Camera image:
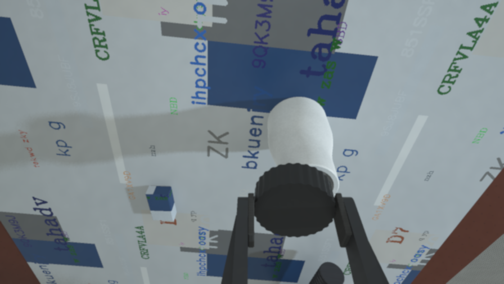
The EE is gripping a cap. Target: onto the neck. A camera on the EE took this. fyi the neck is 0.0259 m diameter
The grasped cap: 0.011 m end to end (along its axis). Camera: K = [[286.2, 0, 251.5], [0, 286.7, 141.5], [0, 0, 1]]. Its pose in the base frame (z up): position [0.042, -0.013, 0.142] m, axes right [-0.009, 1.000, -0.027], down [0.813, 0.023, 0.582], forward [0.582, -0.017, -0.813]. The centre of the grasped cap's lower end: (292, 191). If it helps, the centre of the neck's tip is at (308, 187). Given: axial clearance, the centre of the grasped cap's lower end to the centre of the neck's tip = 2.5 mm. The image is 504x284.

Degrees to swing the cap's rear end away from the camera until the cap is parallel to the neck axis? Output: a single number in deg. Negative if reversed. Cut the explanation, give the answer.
0
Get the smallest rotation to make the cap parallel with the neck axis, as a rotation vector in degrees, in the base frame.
[-2, -1, 0]
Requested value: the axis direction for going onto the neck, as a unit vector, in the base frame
[0.00, 0.00, -1.00]
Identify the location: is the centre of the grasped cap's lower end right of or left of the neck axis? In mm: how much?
Left, 6.9 mm
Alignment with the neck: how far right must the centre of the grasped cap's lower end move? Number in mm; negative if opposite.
6.9
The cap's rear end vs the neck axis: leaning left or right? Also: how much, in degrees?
Left, 3°
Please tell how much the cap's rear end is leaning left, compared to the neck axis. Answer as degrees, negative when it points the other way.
3
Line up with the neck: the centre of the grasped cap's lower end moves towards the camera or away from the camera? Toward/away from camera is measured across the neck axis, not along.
Away
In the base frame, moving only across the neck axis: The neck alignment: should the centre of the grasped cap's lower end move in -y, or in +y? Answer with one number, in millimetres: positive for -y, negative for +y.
-7.1
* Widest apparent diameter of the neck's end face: 58 px
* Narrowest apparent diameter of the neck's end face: 41 px
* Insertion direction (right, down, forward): [0.03, -0.58, 0.81]
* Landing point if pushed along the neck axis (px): (292, 187)
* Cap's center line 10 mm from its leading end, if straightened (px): (295, 209)
